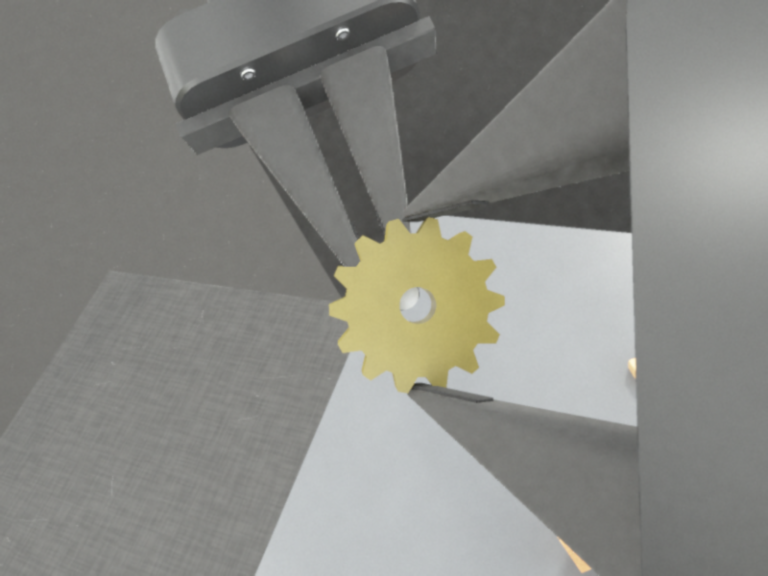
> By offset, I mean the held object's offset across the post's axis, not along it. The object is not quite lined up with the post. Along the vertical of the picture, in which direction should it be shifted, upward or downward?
Upward

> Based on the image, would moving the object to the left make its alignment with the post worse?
No

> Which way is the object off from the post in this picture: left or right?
right

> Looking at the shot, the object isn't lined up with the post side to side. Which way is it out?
Right
